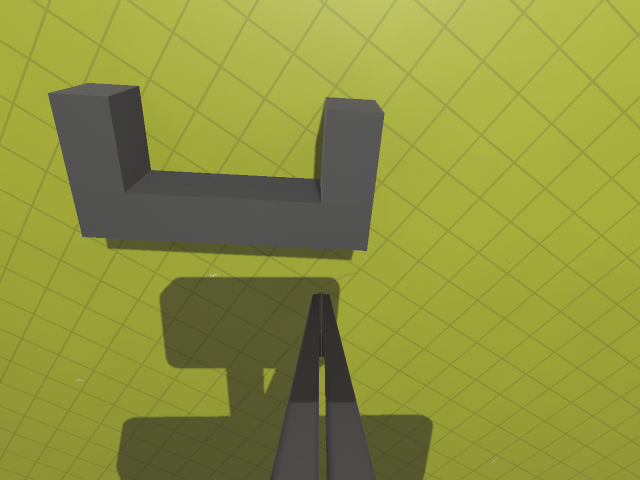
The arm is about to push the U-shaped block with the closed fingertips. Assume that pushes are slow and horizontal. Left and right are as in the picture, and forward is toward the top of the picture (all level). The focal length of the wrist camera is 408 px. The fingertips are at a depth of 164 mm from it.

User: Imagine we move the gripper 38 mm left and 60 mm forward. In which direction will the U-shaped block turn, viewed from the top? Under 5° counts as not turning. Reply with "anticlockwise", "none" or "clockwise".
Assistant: anticlockwise
